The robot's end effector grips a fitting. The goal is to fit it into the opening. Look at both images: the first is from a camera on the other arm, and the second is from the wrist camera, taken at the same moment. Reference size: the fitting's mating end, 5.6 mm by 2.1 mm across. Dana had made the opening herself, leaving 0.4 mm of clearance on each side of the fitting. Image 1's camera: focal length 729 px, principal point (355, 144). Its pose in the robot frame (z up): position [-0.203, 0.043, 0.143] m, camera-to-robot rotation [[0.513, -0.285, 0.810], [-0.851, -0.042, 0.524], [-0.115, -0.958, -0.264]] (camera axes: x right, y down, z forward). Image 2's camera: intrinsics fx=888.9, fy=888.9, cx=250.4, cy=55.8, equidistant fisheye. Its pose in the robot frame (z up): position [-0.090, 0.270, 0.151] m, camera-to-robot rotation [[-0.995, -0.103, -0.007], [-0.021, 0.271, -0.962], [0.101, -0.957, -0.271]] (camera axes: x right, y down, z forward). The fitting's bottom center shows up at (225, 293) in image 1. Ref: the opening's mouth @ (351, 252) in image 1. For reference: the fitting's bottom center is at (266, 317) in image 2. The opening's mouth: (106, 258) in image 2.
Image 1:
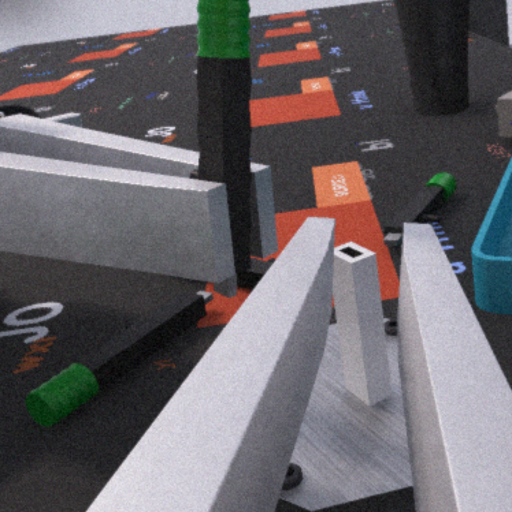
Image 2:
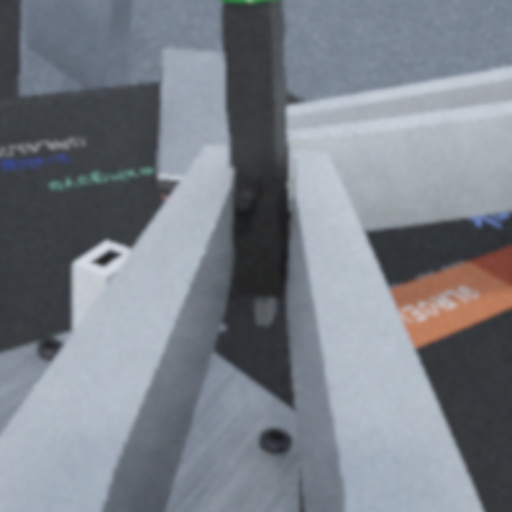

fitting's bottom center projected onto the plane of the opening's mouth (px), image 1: (225, 296)
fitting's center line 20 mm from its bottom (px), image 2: (261, 201)
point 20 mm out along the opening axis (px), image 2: (111, 153)
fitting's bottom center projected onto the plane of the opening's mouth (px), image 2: (266, 321)
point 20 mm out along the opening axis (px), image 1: (340, 172)
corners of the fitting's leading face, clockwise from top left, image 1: (213, 291), (221, 288), (237, 295), (228, 298)
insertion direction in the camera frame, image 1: [0.12, 0.96, 0.26]
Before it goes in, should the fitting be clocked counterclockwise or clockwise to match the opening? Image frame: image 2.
clockwise
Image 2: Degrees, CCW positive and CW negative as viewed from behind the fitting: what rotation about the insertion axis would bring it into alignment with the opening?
-12°
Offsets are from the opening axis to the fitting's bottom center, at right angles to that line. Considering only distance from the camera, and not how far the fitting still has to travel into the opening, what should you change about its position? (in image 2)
Move it farther from the camera
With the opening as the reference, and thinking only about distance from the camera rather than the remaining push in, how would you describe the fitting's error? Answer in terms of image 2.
Closer to the camera than the target
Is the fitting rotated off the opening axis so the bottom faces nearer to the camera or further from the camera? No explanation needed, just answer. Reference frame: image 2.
nearer
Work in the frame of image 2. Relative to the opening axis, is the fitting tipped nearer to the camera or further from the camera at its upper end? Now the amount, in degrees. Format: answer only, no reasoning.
5 degrees further
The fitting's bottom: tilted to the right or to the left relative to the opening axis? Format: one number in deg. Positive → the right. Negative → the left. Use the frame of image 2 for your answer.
+8
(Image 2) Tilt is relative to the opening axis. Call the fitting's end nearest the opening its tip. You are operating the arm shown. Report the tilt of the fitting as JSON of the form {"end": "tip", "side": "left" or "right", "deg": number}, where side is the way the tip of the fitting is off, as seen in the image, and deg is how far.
{"end": "tip", "side": "right", "deg": 8}
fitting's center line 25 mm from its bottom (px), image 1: (224, 181)
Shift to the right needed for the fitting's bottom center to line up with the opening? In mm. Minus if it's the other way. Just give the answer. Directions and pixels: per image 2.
-27.4
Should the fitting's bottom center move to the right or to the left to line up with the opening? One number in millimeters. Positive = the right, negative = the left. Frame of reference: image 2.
-27.4
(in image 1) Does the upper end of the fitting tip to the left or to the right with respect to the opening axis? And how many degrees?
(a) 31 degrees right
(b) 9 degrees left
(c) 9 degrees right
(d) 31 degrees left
c
